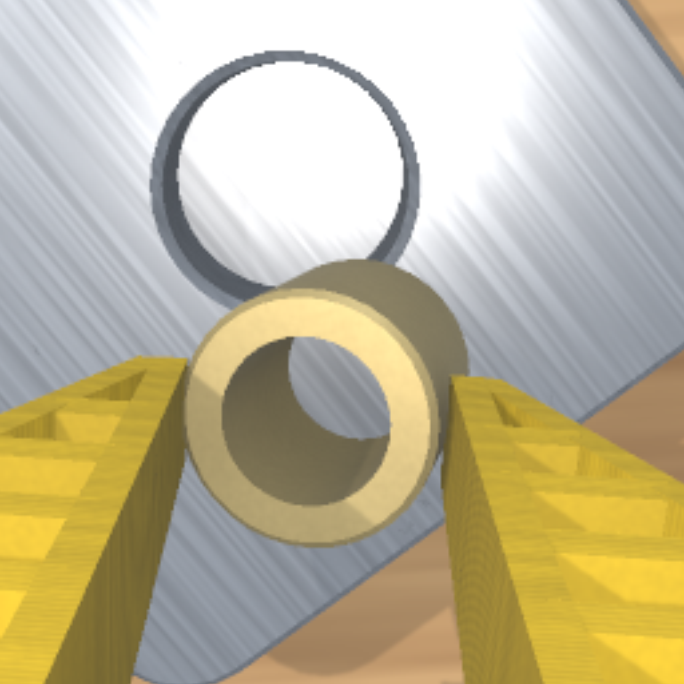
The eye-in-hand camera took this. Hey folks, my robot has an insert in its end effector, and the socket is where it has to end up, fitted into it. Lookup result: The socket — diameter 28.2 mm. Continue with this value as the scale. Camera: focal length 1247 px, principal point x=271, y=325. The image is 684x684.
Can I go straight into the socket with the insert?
Not yet. Swing the insert's rear end 12.2° right, pivoting on its leading end. Move the insert 0.0085 m left and 0.0195 m up in the image. Then guide it straight in.
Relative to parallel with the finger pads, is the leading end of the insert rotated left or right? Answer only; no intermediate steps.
right
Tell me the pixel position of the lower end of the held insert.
x=358, y=368
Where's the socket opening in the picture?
x=284, y=188
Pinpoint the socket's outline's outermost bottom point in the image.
x=284, y=310
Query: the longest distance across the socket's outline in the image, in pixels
249 px
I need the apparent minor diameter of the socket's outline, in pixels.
247 px
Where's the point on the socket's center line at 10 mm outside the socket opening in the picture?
x=280, y=197
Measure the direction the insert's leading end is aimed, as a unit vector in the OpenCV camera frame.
[0.26, -0.16, 0.95]
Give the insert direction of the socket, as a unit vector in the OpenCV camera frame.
[0.05, -0.20, 0.98]
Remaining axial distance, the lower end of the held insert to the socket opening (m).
Unclear when looking along the axis: probably 0.0000 to 0.0120 m. A look from the side would help.
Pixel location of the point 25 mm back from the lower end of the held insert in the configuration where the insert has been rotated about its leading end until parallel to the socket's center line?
x=363, y=432
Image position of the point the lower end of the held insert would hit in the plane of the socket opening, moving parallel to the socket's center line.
x=357, y=358
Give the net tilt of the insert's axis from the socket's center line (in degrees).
12.4°
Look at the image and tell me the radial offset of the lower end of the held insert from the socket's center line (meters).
0.0213 m
